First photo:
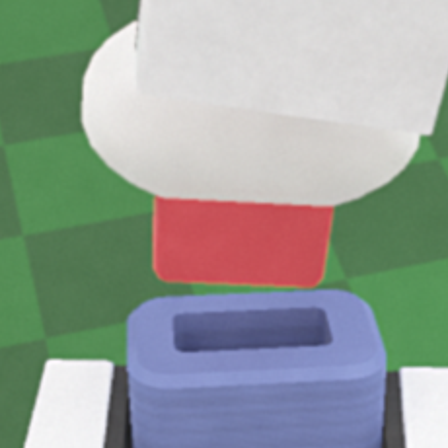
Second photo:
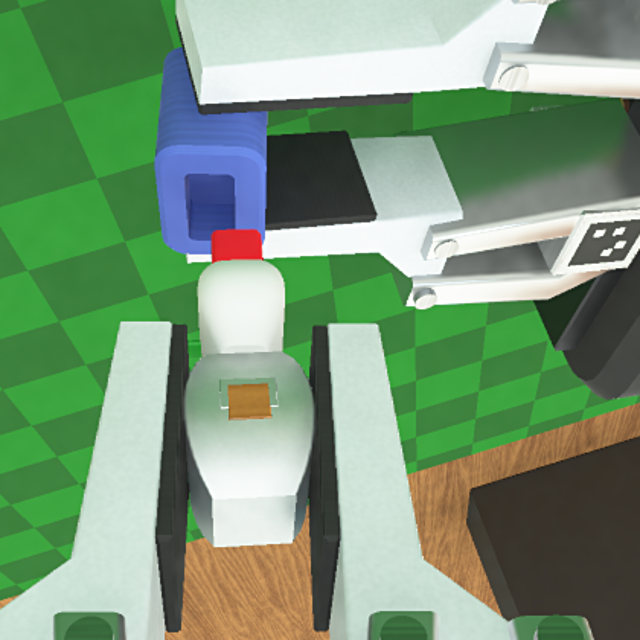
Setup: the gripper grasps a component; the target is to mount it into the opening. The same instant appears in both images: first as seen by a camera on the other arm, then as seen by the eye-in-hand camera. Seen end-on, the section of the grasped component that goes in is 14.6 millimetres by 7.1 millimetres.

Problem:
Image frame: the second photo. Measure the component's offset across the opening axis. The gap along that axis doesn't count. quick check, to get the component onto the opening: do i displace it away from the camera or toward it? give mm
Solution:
toward the camera, 1 mm

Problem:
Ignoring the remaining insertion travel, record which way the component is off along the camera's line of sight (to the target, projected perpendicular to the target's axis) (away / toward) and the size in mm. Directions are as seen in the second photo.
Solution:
Away, 1 mm
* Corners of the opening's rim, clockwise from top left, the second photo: (183,173), (234,174), (235,241), (188,240)

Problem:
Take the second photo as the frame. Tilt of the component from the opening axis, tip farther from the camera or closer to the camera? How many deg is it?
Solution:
Farther, 6°

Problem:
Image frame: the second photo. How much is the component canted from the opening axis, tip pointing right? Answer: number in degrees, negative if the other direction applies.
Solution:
-4

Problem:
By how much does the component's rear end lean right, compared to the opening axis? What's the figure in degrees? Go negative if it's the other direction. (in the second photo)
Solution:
4
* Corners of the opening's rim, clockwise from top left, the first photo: (171,313), (324,306), (334,345), (174,353)
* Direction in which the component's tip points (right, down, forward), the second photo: [-0.09, -0.79, 0.61]
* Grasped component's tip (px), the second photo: (235,263)
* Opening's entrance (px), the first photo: (251,329)
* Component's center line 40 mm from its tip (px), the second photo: (252,499)
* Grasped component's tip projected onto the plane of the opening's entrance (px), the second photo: (237,216)
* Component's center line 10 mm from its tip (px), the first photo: (247,160)
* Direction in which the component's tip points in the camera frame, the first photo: [-0.11, 0.77, 0.63]
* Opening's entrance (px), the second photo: (210,208)
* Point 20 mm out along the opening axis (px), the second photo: (204,317)
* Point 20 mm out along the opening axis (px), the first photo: (249,127)
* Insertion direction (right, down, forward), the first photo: [-0.01, 0.82, 0.58]
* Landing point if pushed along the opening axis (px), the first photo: (238,351)
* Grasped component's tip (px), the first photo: (236,263)
